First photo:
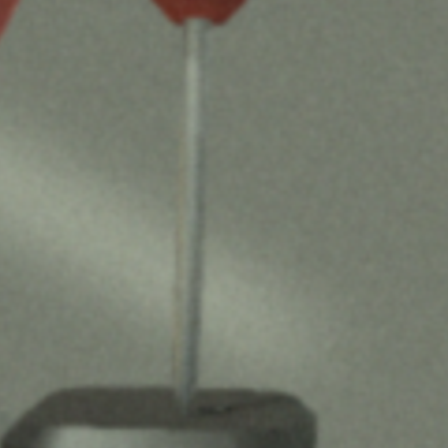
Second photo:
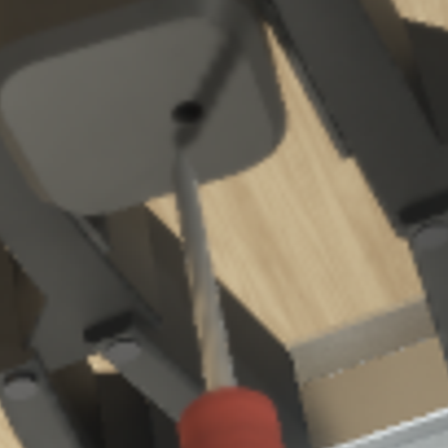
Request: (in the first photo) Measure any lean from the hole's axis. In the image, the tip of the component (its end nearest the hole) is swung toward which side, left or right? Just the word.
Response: left
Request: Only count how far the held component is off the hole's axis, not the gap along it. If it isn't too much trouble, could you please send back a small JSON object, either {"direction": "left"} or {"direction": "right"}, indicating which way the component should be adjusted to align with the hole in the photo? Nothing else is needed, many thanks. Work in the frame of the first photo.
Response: {"direction": "right"}
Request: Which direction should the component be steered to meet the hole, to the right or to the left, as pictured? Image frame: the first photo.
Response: It should be steered to the right.
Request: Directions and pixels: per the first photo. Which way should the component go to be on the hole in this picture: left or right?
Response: right
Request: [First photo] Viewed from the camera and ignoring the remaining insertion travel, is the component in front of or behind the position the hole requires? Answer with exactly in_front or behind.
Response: in_front
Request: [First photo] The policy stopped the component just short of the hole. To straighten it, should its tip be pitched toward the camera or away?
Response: Its tip should be pitched away from the camera.
